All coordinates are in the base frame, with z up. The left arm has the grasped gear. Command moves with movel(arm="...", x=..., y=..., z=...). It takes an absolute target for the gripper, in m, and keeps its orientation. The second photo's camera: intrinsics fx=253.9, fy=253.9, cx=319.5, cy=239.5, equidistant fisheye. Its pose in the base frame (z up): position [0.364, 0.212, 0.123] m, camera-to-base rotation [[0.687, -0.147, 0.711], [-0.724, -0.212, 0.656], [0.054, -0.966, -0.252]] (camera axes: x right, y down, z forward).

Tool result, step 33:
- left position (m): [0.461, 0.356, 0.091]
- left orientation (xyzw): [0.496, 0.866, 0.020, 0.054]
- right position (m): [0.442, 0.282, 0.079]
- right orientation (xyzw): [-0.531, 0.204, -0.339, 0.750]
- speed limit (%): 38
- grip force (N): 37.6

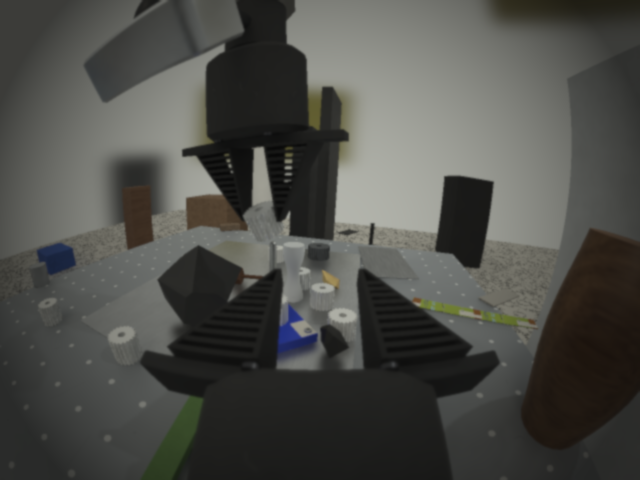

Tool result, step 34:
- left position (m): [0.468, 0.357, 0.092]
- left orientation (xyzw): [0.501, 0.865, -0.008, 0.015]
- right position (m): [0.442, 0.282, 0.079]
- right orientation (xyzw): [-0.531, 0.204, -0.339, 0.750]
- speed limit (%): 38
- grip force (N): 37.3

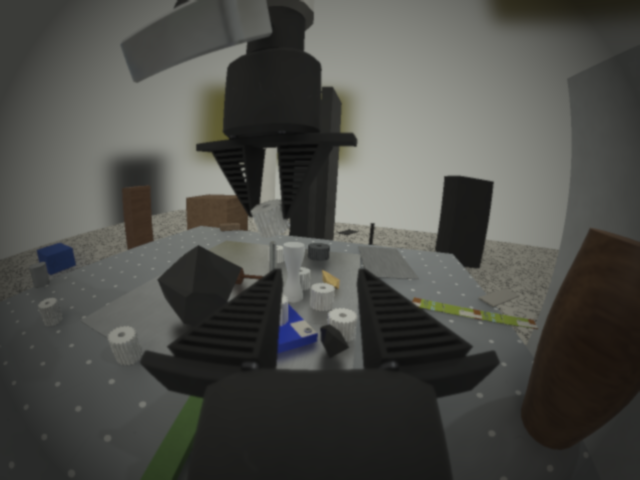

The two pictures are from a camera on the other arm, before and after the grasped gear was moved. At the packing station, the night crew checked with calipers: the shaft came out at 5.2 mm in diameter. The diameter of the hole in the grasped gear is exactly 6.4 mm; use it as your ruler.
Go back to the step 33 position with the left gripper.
movel(arm="left", x=0.461, y=0.356, z=0.091)
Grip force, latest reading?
37.3 N
